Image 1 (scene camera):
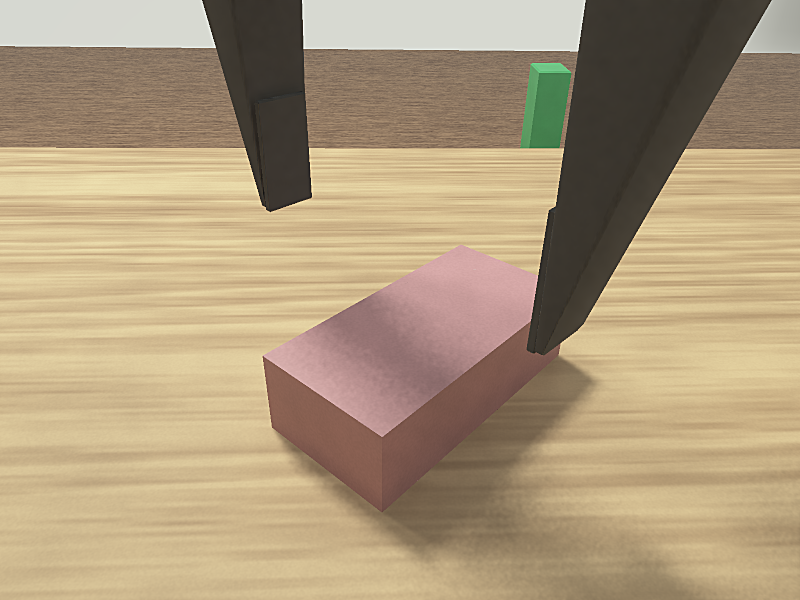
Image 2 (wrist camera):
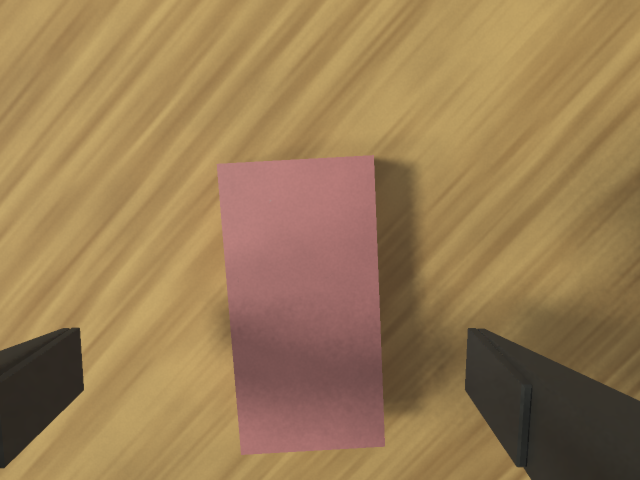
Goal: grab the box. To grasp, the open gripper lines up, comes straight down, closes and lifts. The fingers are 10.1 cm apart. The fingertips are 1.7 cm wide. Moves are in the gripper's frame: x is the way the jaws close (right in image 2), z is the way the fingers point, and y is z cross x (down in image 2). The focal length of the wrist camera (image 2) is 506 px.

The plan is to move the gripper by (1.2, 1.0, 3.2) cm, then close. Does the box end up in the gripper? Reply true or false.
true
